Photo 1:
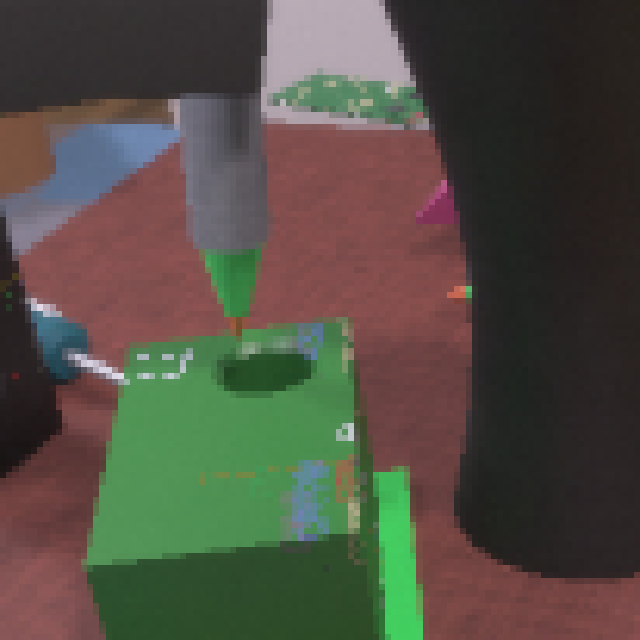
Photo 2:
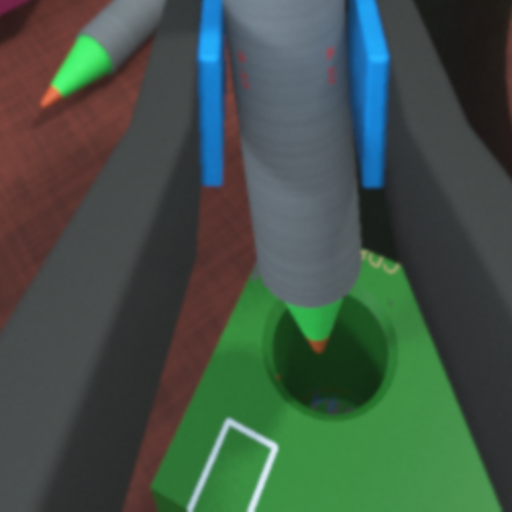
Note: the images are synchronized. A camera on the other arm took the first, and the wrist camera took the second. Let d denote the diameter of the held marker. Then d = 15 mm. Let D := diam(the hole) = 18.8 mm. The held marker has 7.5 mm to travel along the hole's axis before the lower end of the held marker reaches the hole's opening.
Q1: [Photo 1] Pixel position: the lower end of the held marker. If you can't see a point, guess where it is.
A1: (238, 336)

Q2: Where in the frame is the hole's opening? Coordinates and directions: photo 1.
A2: (266, 366)

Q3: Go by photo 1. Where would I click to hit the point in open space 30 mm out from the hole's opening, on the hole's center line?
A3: (239, 228)

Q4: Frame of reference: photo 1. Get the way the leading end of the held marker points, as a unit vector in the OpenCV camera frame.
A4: [0.01, 0.88, 0.47]

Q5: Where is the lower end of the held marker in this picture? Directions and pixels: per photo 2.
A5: (318, 347)

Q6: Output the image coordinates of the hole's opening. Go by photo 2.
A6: (329, 344)

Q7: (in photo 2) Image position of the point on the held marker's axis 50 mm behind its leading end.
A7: (293, 104)

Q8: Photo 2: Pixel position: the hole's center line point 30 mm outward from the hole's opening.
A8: (324, 240)

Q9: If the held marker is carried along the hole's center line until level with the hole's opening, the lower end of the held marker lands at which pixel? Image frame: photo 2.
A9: (320, 371)

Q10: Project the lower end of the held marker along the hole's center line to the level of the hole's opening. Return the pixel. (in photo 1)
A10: (245, 369)

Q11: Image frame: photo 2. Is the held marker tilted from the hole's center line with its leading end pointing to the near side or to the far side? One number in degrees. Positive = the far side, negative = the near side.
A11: -7

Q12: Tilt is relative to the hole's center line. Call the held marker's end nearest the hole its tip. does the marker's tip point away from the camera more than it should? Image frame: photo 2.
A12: no

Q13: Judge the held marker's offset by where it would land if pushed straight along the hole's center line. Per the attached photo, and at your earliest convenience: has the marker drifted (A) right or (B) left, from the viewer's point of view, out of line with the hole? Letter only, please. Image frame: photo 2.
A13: B

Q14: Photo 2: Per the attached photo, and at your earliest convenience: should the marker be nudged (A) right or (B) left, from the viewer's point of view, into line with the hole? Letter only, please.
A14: A

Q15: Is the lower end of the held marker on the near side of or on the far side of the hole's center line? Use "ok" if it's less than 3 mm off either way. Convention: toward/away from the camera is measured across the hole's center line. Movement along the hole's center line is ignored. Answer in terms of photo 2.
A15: near side

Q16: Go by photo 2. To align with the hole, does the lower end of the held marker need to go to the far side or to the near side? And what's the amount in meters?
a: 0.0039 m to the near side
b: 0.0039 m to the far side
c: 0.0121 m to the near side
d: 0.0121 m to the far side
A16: b
